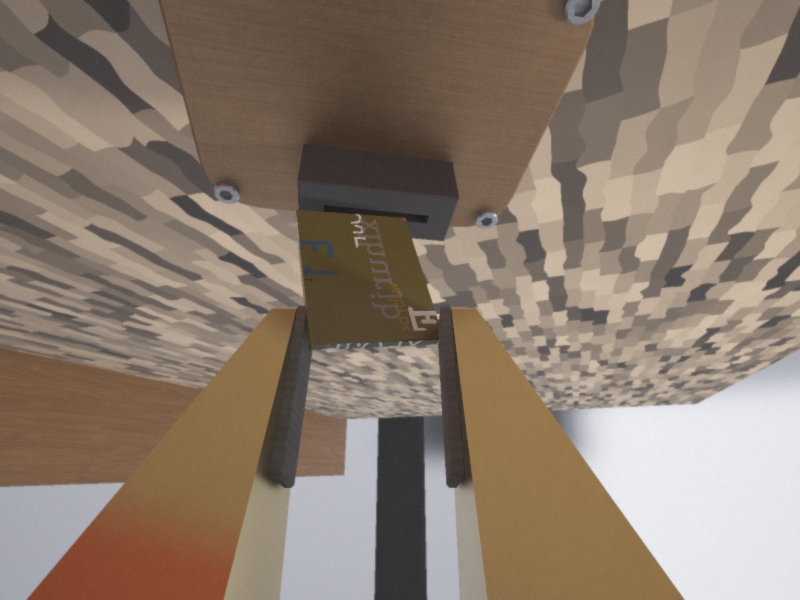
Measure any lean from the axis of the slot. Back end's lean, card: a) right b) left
a
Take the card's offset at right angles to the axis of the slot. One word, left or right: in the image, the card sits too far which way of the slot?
left
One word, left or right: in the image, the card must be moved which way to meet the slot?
right
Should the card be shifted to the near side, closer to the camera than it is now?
No
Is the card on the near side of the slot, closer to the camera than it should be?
Yes
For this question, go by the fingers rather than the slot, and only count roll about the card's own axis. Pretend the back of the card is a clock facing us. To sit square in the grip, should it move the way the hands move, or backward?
It should move backward, 17°.
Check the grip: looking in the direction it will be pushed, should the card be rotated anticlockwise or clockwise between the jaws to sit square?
It should be rotated anticlockwise between the jaws.
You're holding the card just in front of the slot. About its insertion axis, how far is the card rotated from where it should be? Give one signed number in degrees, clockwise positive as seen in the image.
+7°
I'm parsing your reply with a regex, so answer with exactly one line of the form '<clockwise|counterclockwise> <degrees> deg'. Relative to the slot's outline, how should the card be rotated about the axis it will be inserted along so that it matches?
counterclockwise 7 deg
